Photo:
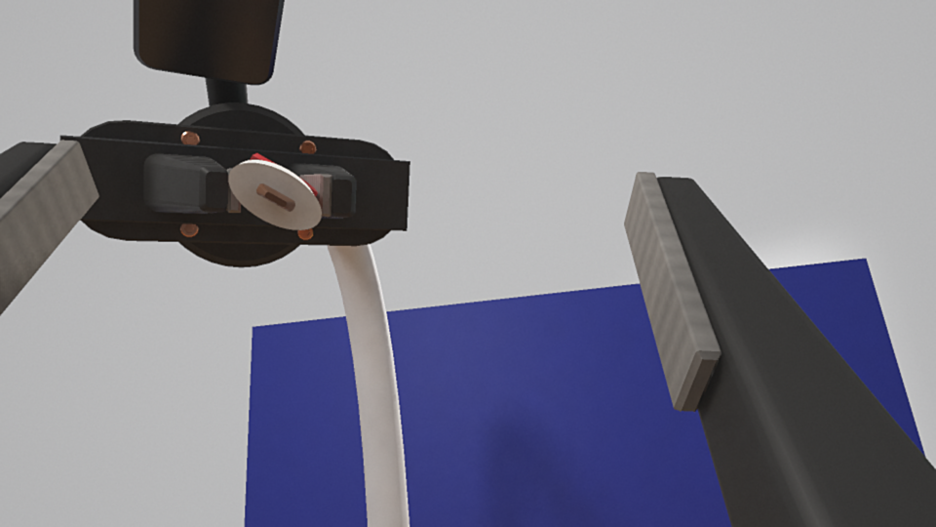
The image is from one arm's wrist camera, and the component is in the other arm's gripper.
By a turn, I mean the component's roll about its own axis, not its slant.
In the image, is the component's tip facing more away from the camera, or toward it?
Toward
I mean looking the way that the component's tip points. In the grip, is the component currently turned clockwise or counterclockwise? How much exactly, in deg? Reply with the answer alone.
27 deg counterclockwise
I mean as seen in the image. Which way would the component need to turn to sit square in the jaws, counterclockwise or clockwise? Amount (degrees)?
27 deg counterclockwise
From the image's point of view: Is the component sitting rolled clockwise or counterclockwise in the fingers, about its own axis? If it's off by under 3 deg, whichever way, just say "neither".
Clockwise
